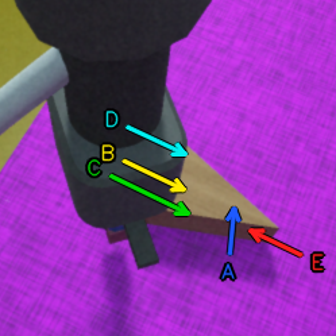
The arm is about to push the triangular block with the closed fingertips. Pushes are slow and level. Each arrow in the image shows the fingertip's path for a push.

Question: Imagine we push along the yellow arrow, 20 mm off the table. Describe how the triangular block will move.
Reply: It slides along with almost no turn.
